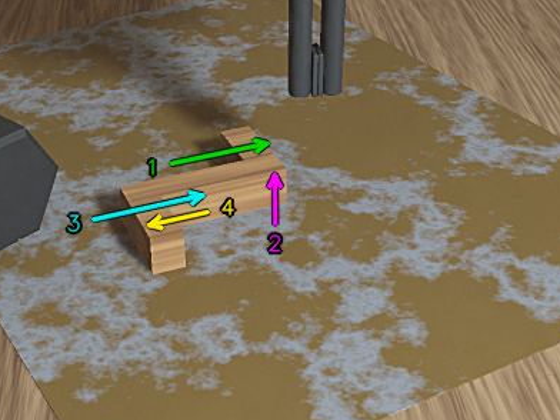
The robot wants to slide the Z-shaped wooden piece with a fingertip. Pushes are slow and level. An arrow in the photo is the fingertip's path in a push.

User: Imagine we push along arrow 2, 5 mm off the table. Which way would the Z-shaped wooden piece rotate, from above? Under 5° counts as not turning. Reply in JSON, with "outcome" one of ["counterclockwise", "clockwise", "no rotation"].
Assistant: {"outcome": "counterclockwise"}
